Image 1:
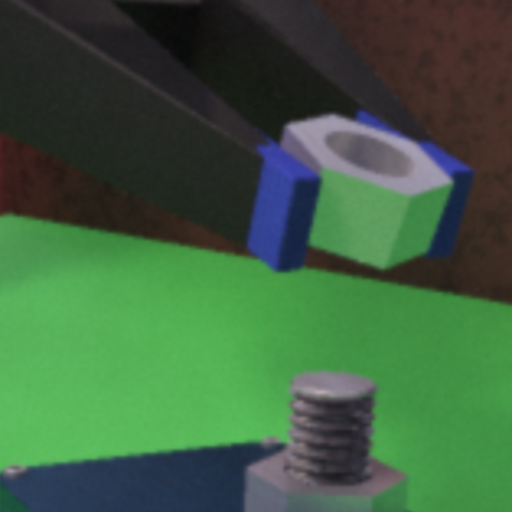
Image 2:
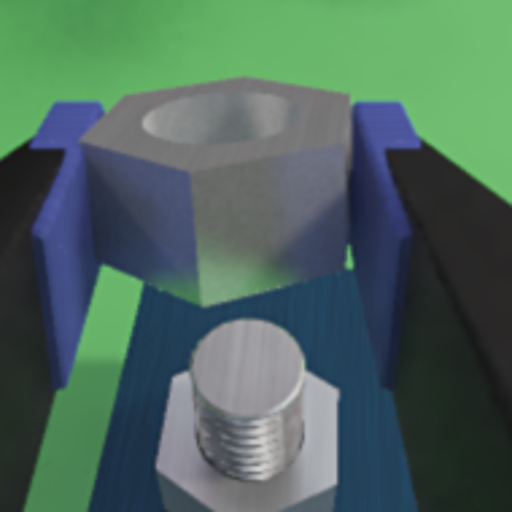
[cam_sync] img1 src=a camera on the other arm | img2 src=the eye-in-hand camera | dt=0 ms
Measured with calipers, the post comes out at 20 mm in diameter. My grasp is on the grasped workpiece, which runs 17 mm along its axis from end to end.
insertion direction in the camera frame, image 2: [0.03, 0.73, 0.68]
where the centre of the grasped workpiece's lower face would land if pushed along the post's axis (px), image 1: (336, 379)
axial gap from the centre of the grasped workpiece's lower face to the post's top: 34.0 mm
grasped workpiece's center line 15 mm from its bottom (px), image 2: (223, 130)
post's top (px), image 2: (247, 364)
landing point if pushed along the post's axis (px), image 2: (238, 371)
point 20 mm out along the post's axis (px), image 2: (243, 290)
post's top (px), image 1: (334, 381)
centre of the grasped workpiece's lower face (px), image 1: (346, 226)
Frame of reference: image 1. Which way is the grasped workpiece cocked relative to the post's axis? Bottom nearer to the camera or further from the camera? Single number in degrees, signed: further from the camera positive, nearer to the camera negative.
16
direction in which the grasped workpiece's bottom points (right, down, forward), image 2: [0.06, 0.93, 0.37]
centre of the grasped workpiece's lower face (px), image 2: (230, 234)
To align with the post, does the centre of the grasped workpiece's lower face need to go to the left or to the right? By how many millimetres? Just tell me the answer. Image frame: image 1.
left, 0.4 mm
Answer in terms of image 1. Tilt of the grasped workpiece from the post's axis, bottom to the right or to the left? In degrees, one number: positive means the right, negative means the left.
-14
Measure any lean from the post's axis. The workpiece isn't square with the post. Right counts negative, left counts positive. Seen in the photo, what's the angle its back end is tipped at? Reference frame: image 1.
-14°
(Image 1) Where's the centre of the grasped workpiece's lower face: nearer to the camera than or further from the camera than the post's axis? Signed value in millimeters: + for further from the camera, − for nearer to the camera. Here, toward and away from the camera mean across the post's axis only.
1.8
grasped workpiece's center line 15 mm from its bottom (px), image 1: (367, 162)
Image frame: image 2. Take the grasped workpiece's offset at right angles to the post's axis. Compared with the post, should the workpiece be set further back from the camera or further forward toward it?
Further back
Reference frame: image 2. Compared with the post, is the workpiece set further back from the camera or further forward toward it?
Further forward
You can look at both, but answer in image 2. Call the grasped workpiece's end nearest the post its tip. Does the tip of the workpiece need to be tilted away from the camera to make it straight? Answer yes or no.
yes
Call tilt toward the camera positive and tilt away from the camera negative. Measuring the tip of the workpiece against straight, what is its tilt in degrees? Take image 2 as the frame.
+21°
